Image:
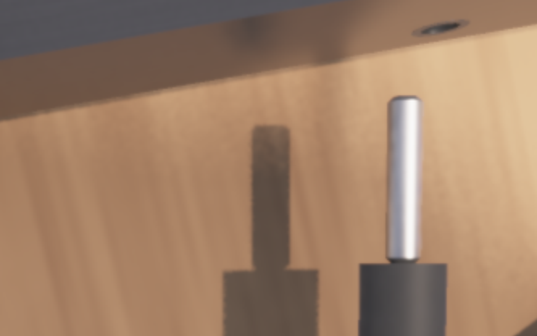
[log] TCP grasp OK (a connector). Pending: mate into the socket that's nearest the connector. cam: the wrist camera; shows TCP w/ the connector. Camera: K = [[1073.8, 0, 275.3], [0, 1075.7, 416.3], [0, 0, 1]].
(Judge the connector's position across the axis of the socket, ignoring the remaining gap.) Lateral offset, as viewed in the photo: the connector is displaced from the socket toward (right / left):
Left
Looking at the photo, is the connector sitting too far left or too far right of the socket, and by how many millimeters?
Too far left, 4.8 mm
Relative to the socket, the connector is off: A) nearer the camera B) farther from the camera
A
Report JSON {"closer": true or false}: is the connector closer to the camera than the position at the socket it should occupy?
{"closer": true}
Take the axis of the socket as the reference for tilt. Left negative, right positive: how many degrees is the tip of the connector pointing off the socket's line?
9.4°
